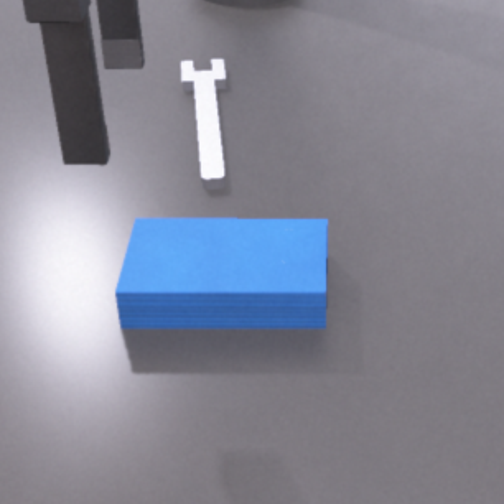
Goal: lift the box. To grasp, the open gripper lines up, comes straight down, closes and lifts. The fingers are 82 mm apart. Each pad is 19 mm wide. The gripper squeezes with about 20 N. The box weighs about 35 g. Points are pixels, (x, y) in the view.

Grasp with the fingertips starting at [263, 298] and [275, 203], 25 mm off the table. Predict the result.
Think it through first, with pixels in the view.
Way in: clear.
Between the pads: nothing. They close 3 mm short of it.
Answer: The fingers miss it, and close on air.
